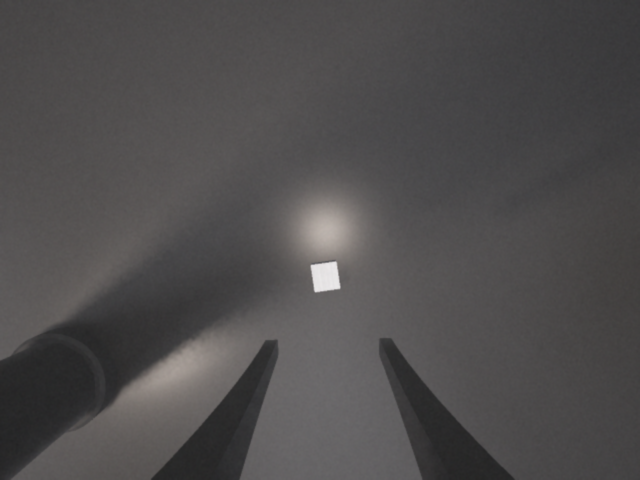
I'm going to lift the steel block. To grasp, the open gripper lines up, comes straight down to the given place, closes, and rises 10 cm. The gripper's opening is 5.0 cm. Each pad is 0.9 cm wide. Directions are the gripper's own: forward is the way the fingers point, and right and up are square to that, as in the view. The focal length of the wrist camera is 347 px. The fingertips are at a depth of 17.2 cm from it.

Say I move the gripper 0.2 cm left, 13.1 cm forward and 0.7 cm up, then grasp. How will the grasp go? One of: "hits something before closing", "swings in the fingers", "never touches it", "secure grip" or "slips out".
secure grip

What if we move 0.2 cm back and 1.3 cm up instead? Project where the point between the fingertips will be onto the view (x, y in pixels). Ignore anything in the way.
[327, 321]

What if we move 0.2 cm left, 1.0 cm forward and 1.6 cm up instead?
[324, 310]

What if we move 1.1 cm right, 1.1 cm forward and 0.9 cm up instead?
[348, 321]

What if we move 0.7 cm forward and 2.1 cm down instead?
[329, 381]

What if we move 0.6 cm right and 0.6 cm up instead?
[339, 335]

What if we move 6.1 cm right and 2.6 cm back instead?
[474, 367]

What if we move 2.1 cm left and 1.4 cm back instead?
[281, 358]

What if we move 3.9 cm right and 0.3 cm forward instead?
[405, 343]
